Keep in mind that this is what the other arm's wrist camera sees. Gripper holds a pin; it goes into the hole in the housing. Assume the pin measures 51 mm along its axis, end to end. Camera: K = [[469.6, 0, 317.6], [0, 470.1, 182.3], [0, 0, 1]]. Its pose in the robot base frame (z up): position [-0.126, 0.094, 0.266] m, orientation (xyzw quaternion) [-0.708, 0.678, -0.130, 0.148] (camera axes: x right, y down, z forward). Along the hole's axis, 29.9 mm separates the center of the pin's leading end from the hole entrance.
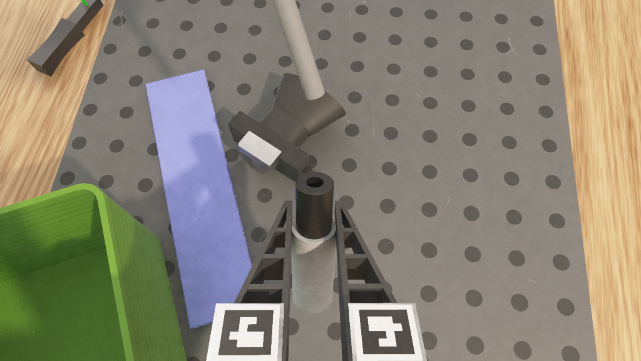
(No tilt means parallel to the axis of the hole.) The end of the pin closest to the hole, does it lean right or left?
It leans right.
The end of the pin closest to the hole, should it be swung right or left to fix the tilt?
It should be swung left.
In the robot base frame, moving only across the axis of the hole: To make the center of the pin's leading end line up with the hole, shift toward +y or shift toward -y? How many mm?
0 mm
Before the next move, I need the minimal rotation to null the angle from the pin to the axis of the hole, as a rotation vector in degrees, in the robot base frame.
[16, -1, -9]
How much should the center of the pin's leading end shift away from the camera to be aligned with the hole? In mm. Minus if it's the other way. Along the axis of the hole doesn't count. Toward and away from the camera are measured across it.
2
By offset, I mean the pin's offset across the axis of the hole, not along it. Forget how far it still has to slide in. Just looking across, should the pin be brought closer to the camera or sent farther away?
farther away
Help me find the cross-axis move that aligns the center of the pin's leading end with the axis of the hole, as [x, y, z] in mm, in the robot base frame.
[2.0, -0.2, -1.2]
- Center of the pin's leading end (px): [315, 95]
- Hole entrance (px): [314, 182]
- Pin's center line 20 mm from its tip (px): [290, 19]
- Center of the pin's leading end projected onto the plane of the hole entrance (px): [313, 186]
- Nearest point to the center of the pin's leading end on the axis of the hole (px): [316, 91]
